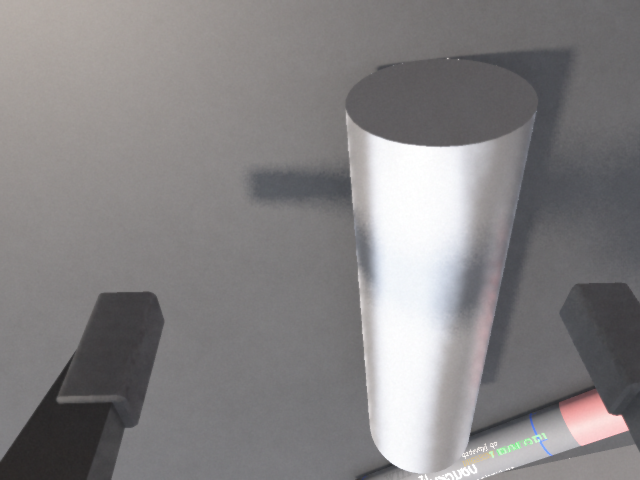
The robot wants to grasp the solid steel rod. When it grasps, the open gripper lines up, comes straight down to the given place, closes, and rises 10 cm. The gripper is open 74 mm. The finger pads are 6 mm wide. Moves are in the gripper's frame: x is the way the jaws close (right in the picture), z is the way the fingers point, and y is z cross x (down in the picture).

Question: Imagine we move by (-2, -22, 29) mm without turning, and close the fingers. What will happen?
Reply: It swings in the fingers, since they grip too far from its center of mass.

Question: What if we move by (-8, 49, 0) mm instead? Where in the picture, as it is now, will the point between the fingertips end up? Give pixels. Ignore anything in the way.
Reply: (319, 433)

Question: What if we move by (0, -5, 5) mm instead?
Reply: (363, 263)

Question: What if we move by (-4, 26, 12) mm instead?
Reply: (335, 337)

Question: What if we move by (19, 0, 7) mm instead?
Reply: (460, 273)
